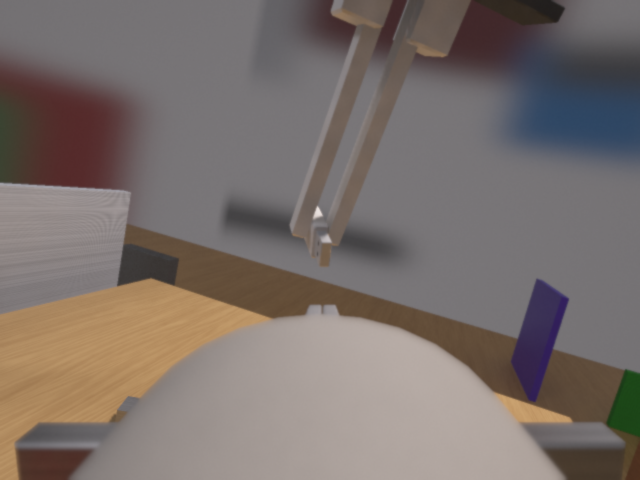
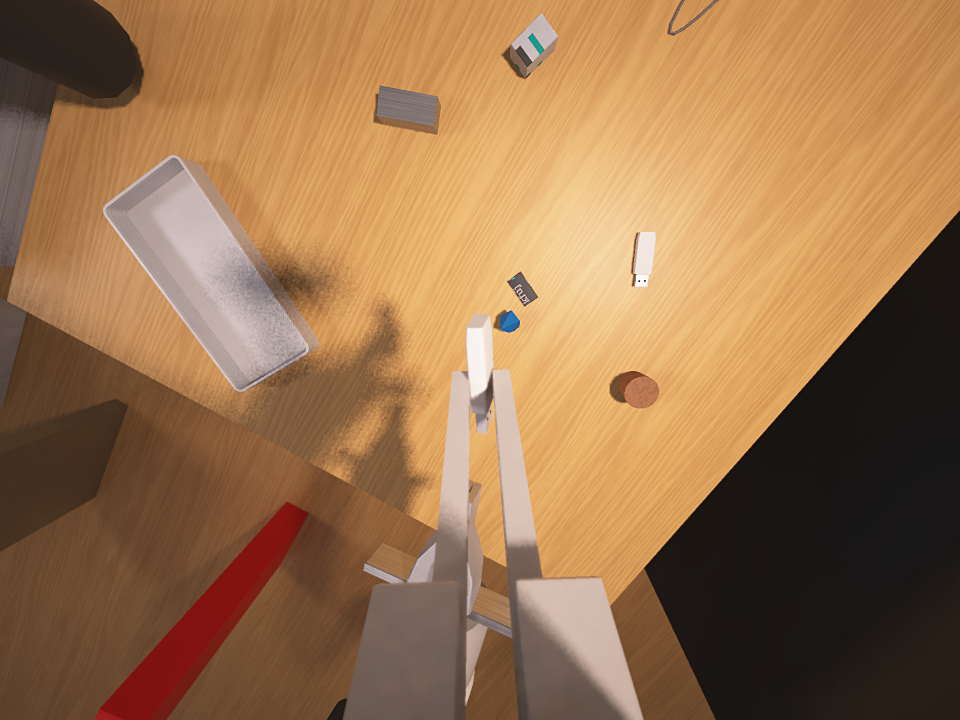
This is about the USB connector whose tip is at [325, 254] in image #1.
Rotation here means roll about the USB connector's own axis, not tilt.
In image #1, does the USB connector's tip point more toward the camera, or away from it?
Toward
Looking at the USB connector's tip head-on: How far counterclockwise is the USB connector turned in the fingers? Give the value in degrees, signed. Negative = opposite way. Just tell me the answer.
14.1
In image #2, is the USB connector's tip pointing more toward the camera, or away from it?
Away
